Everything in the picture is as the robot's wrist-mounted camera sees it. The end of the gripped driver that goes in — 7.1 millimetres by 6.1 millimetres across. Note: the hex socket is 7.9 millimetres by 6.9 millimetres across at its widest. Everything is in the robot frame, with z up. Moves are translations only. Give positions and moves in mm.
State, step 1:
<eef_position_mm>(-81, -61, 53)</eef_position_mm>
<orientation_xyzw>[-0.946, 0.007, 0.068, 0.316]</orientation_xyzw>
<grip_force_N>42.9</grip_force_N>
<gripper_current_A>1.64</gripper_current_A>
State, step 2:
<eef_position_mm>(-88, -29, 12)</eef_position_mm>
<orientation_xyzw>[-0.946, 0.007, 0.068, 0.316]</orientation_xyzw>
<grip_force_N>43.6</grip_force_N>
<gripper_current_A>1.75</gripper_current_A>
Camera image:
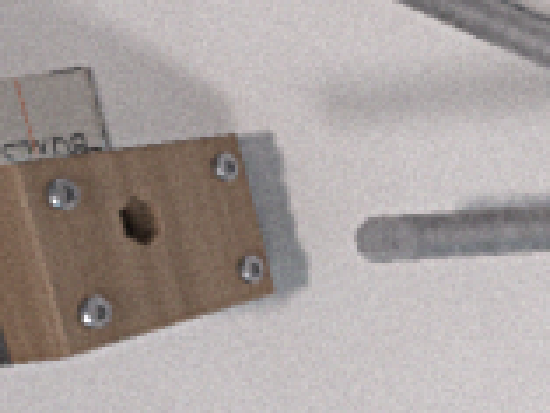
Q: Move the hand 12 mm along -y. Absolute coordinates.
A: (-88, -41, 12)
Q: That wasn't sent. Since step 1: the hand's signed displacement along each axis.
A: (-7, 32, -41)
